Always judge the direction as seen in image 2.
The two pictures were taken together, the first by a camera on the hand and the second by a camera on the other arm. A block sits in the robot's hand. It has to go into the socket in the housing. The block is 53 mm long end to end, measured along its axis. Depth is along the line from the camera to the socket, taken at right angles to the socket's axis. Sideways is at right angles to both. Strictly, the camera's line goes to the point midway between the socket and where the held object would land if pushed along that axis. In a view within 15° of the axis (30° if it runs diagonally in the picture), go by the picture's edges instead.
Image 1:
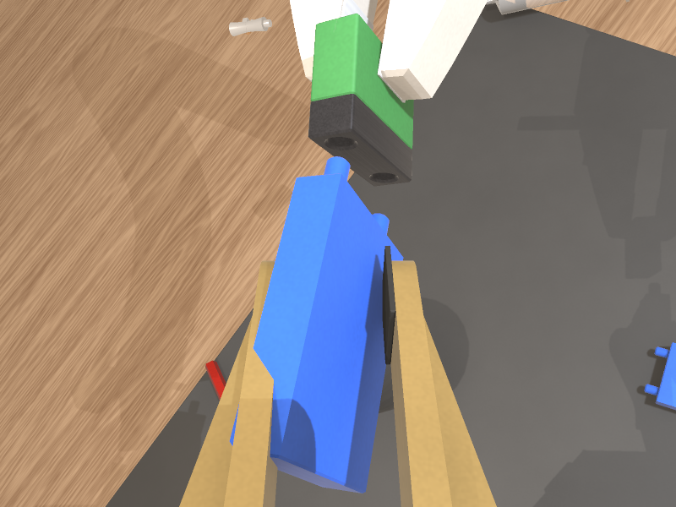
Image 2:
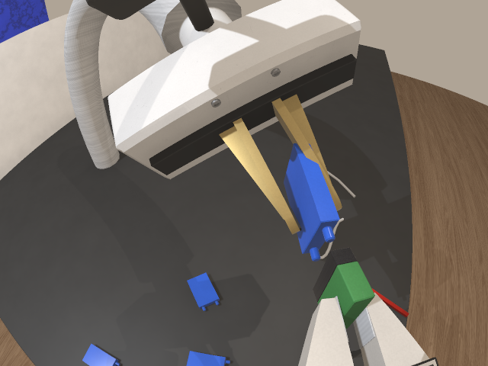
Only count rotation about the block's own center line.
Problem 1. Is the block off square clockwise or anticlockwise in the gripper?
Clockwise
